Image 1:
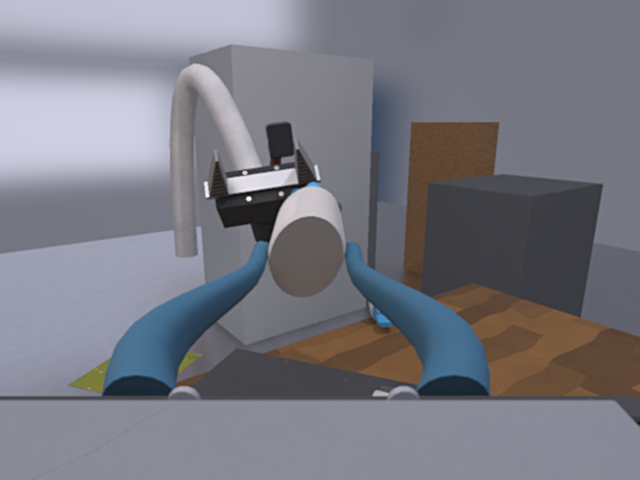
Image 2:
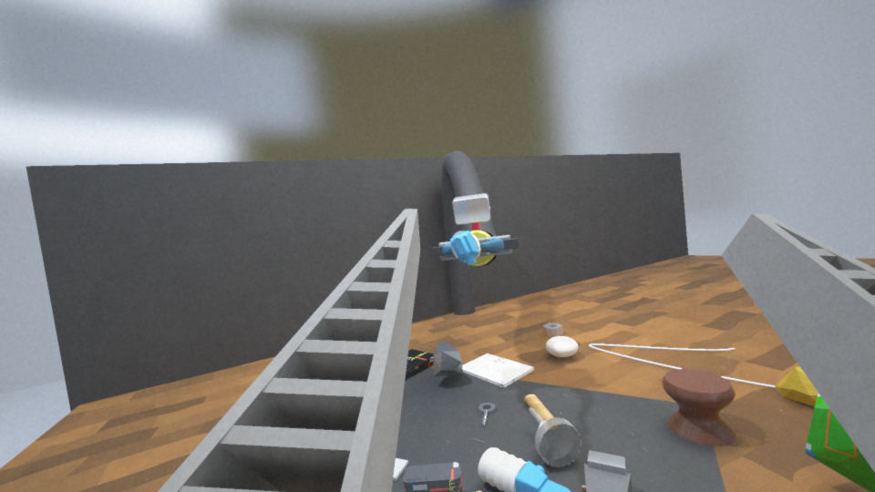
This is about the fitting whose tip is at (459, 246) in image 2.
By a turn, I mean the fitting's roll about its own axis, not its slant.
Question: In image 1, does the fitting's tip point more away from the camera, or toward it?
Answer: away
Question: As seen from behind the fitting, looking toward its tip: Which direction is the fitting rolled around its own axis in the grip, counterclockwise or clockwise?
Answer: clockwise
